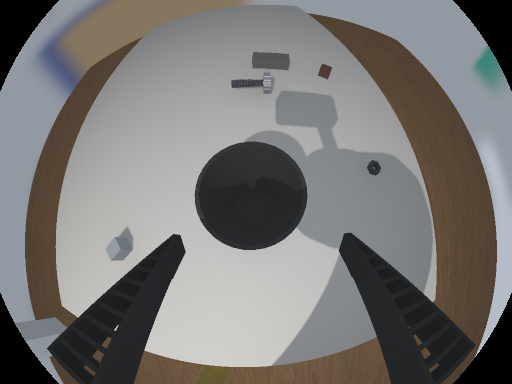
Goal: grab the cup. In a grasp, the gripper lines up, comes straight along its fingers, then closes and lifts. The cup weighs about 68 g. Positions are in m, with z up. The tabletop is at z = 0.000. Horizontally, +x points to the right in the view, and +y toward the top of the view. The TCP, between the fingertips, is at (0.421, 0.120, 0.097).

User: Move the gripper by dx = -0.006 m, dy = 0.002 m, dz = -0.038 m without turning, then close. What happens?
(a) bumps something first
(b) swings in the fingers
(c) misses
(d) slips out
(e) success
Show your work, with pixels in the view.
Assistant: Open fingertips: (195, 241) and (315, 241)
Their height above the table: 0.060 m
Way in: clear.
The fingers overlap it by 0.012 m from their tips.
They meet a corner or a slope.
That's too steep for friction to hold.
Answer: d
